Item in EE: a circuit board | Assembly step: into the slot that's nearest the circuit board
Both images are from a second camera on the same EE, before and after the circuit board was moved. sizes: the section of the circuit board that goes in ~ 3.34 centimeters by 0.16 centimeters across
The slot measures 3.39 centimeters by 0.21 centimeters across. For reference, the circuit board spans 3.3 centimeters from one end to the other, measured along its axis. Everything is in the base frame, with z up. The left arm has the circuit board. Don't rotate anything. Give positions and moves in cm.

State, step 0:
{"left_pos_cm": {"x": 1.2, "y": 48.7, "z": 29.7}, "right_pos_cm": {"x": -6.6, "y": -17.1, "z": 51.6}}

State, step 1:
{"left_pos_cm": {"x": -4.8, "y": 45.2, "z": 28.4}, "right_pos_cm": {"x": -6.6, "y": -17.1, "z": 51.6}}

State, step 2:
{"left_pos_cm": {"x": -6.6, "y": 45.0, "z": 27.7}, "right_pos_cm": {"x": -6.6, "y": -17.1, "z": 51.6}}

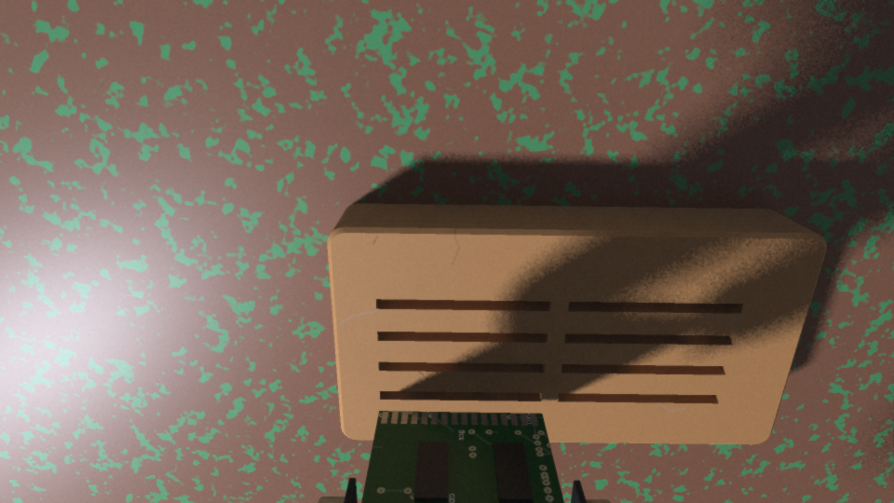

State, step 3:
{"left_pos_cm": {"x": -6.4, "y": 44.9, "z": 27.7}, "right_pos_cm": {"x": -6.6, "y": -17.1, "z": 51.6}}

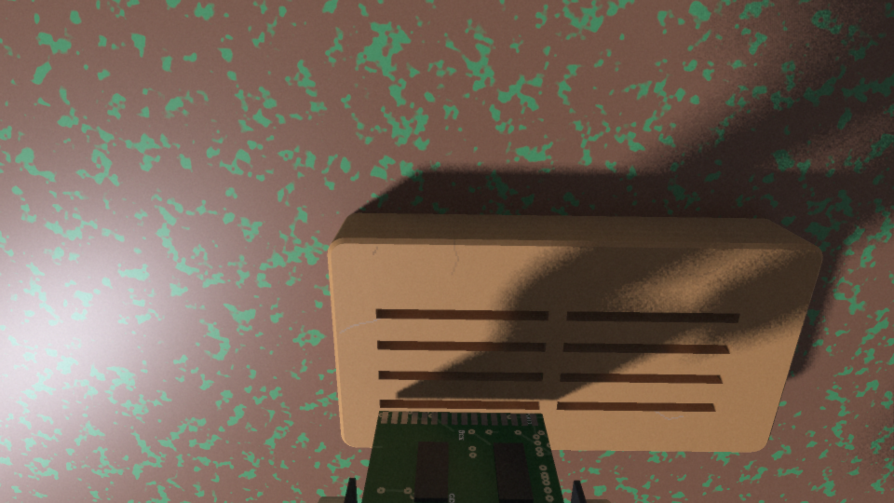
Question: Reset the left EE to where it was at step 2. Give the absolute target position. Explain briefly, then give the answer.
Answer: Now at {"x": -6.4, "y": 44.9, "z": 27.7}
Move by {"x": -0.2, "y": 0.1, "z": 0.0}
x: -6.4 - 0.2 = -6.6
y: 44.9 + 0.1 = 45.0
z: 27.7 + 0.0 = 27.7
Answer: {"x": -6.6, "y": 45.0, "z": 27.7}
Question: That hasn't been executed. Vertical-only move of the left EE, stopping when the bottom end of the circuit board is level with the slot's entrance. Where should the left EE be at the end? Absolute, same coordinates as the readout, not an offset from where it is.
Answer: {"x": -6.4, "y": 44.9, "z": 27.4}
